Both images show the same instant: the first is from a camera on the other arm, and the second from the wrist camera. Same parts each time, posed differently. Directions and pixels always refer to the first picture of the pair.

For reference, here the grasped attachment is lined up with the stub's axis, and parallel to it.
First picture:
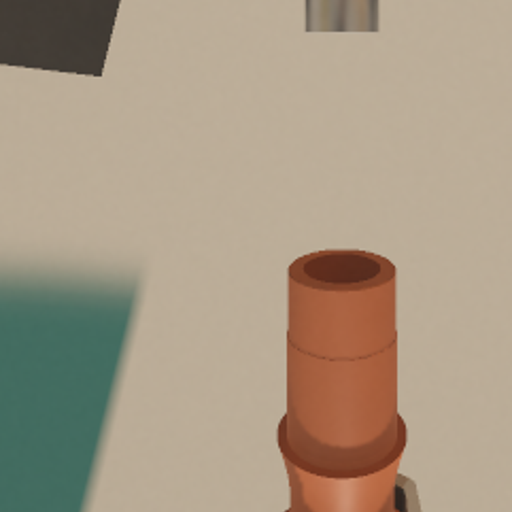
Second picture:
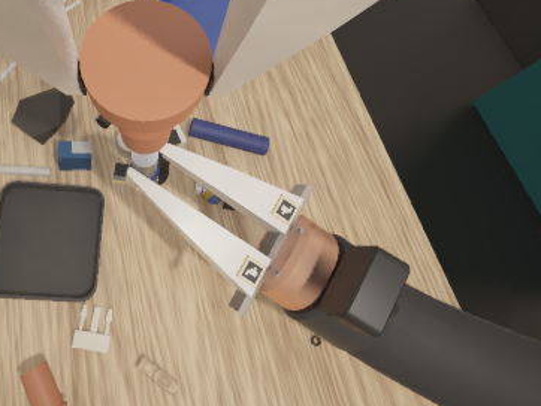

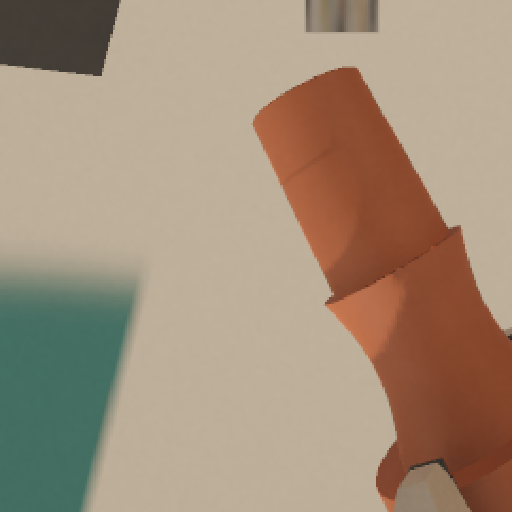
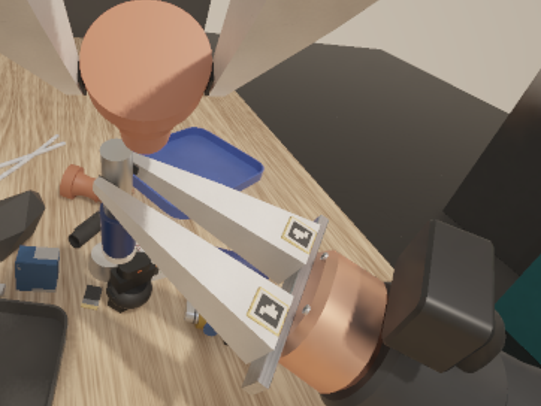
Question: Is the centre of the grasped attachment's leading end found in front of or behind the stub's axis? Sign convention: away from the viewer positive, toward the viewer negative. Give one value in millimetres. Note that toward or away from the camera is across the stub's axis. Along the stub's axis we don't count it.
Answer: -13
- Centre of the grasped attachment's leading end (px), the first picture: (305,97)
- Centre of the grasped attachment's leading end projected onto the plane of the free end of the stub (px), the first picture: (306,30)
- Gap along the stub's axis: 15 mm

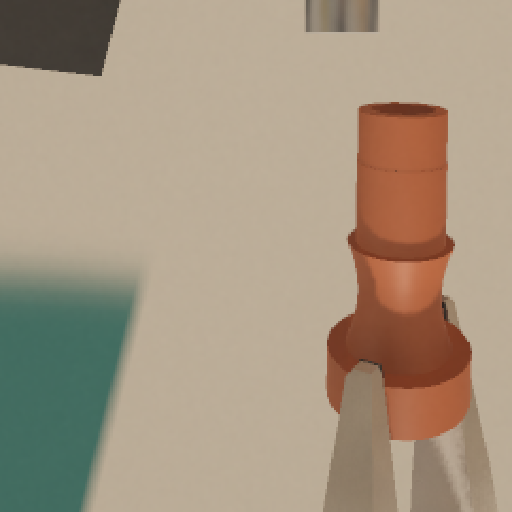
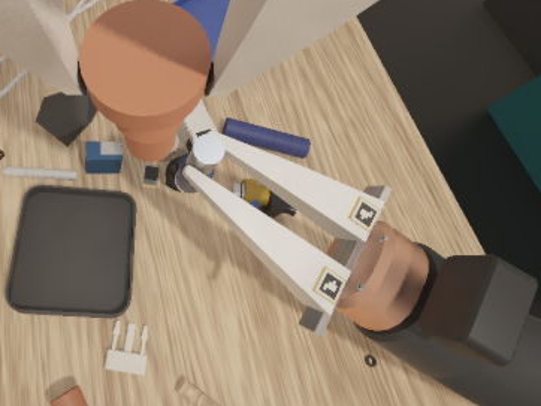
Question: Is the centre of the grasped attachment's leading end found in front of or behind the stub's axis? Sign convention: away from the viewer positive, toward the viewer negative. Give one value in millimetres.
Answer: 31
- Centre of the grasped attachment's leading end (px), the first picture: (402,108)
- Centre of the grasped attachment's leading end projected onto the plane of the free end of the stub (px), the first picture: (402,34)
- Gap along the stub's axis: 23 mm

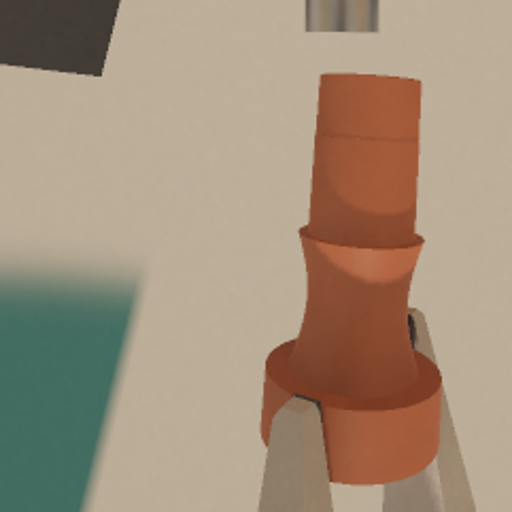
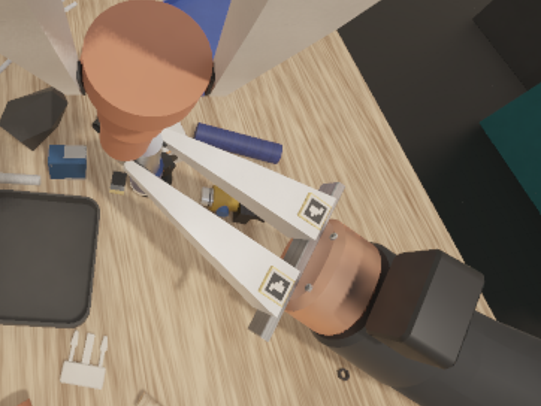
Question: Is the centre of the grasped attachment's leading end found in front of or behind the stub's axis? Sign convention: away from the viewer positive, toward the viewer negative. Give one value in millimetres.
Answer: 9
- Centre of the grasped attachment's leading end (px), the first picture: (370,78)
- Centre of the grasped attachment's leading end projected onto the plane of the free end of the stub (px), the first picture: (370,33)
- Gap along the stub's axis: 12 mm

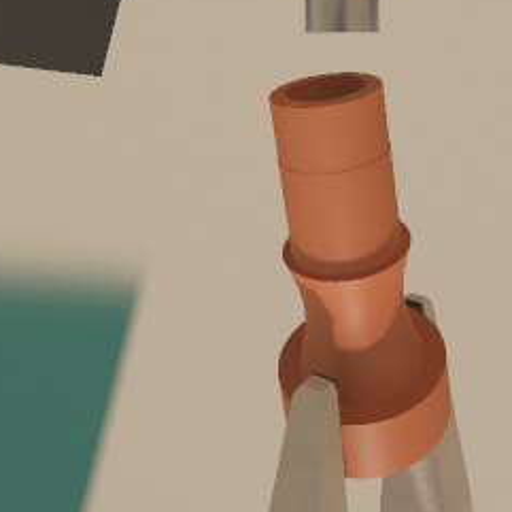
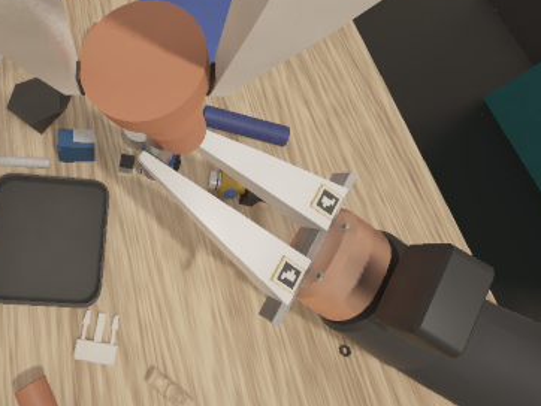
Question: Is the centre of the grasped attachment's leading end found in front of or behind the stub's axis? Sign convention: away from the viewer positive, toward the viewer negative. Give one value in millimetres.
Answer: -9
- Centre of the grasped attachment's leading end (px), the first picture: (325,87)
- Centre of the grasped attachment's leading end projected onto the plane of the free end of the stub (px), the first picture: (325,31)
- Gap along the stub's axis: 13 mm

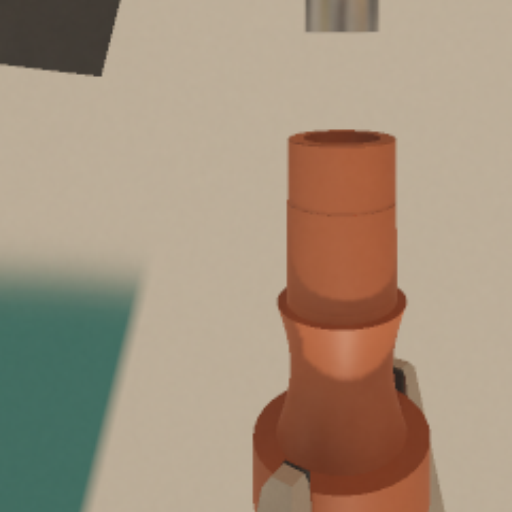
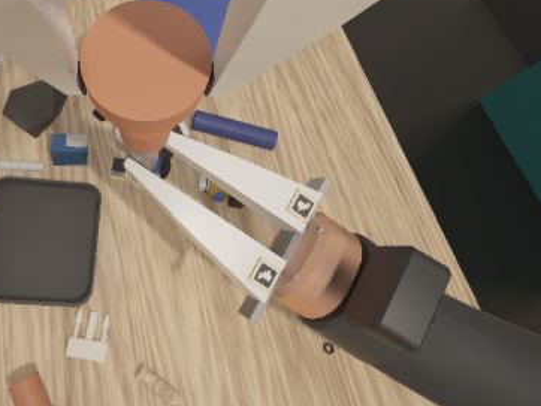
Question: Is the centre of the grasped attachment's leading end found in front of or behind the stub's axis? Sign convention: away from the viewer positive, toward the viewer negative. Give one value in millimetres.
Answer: 0
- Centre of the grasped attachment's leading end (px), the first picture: (341,137)
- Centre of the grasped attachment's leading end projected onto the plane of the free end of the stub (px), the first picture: (341,32)
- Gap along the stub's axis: 26 mm
